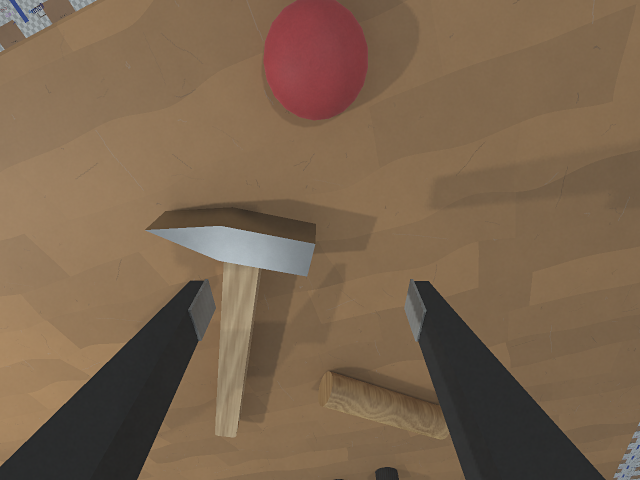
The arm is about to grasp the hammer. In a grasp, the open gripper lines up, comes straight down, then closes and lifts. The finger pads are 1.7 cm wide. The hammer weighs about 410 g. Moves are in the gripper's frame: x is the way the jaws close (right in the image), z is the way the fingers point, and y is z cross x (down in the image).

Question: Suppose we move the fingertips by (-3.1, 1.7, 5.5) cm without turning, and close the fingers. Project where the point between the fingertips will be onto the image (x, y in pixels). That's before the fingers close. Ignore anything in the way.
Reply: (264, 253)

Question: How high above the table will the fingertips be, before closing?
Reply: 1.5 cm

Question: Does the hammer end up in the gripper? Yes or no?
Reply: Yes

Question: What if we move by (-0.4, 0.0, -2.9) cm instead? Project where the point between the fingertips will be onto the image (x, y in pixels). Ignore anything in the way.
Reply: (294, 351)

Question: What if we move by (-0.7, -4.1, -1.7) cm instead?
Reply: (280, 232)

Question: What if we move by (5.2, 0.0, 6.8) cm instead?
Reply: (395, 220)

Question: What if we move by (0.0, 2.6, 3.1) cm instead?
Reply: (312, 290)

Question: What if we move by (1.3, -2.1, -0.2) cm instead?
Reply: (340, 256)

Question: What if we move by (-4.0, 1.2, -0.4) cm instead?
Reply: (219, 320)

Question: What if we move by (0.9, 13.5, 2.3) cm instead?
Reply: (327, 407)

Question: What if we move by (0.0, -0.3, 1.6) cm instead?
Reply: (310, 265)
